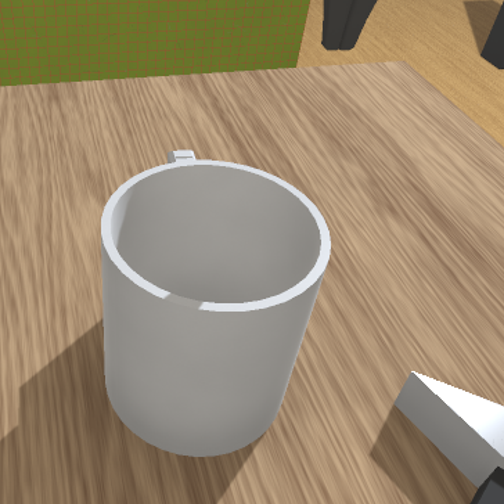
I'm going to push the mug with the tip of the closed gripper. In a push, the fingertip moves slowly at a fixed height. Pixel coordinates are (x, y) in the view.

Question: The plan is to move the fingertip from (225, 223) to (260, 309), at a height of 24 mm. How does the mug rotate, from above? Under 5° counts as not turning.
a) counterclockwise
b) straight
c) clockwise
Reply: c
